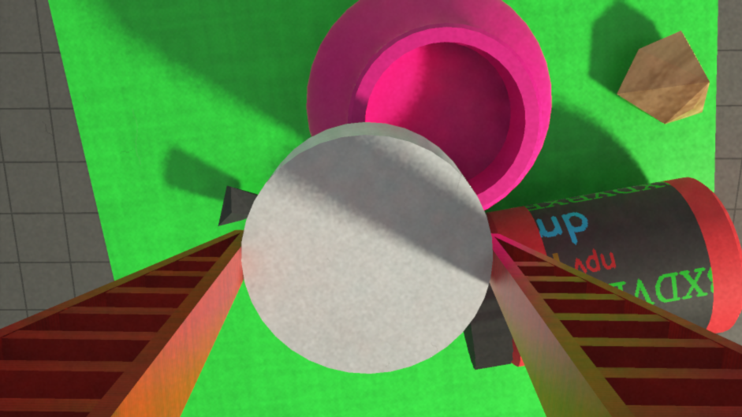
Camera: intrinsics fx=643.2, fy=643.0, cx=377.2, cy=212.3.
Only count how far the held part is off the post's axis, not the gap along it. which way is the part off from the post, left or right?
left

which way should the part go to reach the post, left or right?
right

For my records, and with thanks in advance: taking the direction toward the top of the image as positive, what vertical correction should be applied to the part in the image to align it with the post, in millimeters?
+21.8 mm
